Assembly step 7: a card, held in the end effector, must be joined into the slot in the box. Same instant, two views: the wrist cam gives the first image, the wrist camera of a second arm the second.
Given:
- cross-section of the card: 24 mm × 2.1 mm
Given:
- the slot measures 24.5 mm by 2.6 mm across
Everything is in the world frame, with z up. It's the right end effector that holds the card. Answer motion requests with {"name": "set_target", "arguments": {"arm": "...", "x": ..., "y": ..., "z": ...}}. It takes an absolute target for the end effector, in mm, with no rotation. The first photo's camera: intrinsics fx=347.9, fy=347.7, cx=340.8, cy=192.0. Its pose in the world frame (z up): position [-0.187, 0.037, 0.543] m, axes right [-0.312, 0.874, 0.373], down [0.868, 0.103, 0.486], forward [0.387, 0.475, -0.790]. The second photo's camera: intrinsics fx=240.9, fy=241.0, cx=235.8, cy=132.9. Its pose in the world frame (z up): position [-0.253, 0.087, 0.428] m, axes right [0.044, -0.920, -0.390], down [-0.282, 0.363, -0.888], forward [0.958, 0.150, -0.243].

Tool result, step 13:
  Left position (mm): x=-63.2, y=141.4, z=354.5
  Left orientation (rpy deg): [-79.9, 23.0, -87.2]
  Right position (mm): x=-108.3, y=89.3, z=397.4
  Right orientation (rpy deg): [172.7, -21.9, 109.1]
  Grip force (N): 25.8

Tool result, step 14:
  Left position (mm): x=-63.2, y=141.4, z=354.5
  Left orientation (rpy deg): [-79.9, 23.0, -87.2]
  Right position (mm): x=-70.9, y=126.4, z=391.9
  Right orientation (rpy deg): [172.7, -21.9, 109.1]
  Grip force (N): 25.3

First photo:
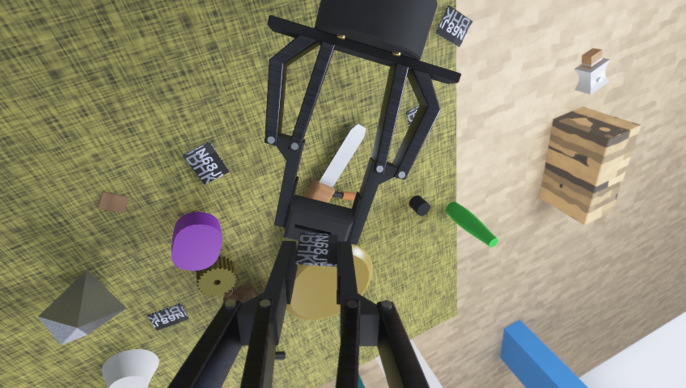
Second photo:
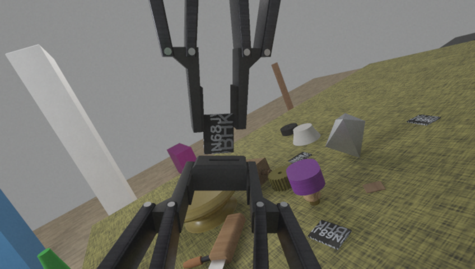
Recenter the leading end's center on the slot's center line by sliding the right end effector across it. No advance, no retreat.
{"name": "set_target", "arguments": {"arm": "right", "x": -69.0, "y": 122.6, "z": 390.3}}
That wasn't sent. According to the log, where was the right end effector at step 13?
x=-108.3, y=89.3, z=397.4
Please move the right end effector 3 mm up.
{"name": "set_target", "arguments": {"arm": "right", "x": -70.9, "y": 126.4, "z": 394.9}}
